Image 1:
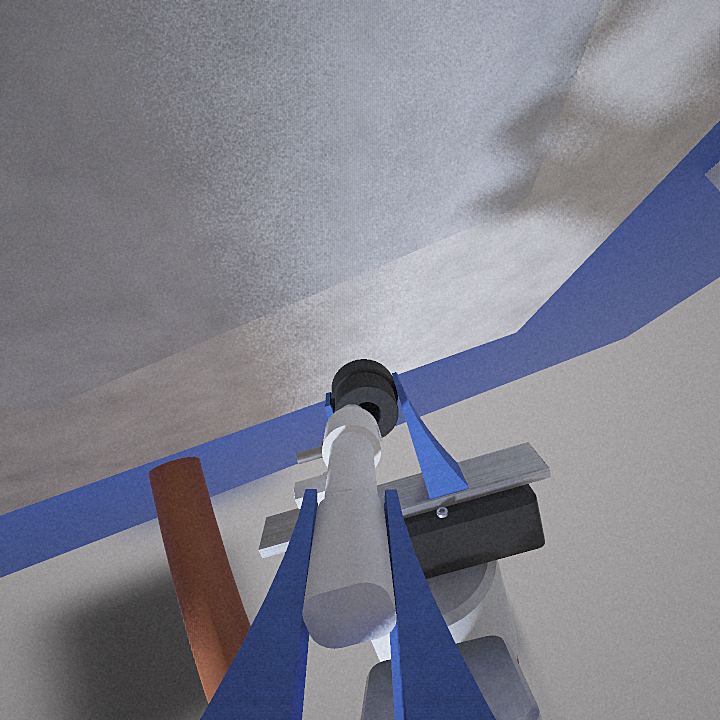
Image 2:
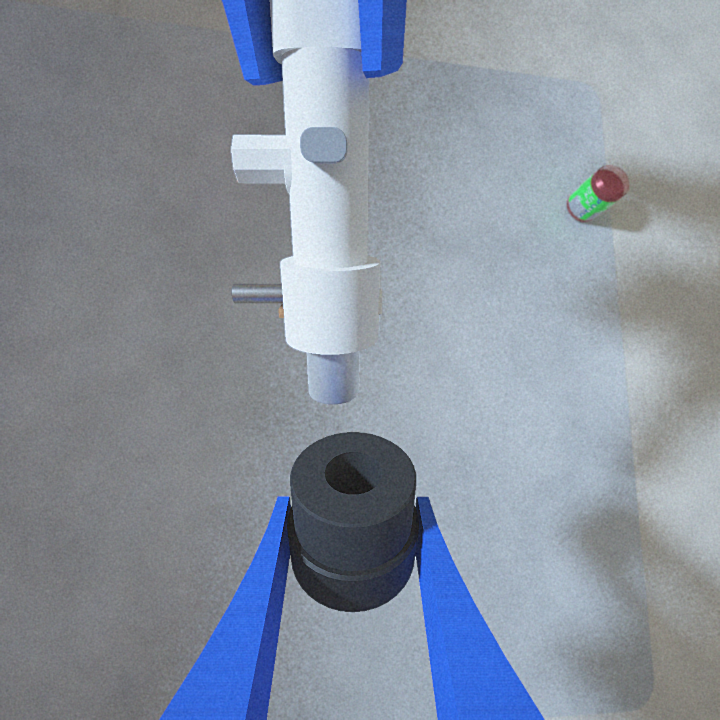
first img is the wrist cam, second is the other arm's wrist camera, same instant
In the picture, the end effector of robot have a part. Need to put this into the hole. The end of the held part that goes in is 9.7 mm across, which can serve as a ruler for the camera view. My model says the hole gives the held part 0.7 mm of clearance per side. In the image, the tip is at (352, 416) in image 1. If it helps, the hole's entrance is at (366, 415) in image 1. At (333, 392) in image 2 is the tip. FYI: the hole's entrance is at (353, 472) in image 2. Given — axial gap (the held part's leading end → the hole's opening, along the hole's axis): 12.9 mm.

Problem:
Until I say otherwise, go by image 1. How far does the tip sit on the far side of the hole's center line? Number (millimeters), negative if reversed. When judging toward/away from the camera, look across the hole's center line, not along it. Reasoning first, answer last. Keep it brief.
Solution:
Image 1: tip at (352, 416), hole at (366, 415)
Image 2: tip at (333, 392), hole at (353, 472)
Let g be the gap along the axis, d the offset away from image 1's camera, and s the offset to the right in image 1
s ≈ -5.4 mm
In image 1 it looks -0.1 mm out along the axis: 0.49 g + 0.87 d + 0.03 s = -0.1
In image 2 it looks 14.8 mm out along the axis: 0.7 g - 0.7 d - 0.14 s = 14.8
Solving: g = 12.9 mm, d = -7.2 mm
So: -7.2

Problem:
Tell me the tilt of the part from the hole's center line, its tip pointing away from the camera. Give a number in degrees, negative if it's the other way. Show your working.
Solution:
If it were straight, the part would be seen about 29° from end-on
It's seen about 23° from end-on
Its back end leans 29 - 23 = 6° towards the camera, so its tip points away from the camera
So: 6

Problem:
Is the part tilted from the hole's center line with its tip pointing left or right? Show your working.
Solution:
Tip at (352, 416)
50 mm back along its center line: (351, 504)
If it were straight, that would be at (359, 524)
The difference has a component of 6.4 px left
At about 4.4 px/mm, that's 6.4 / 4.4 = 1.5 mm
Its back end leans asin(1.5 / 50) = 2° that way, so its tip points right
So: Right
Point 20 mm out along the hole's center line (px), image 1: (371, 444)
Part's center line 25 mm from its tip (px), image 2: (330, 261)
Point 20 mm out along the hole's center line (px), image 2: (353, 385)
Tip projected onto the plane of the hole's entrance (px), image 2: (335, 443)
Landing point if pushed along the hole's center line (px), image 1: (350, 399)

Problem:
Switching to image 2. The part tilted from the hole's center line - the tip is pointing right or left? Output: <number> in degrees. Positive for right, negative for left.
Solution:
0
